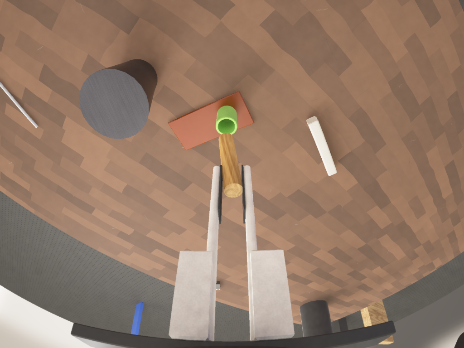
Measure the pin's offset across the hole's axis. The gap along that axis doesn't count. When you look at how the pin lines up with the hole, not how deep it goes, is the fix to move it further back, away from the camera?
No
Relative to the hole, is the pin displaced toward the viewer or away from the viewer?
Away from the viewer
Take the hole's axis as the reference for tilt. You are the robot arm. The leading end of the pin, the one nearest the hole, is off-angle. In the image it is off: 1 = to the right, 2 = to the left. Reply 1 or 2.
2
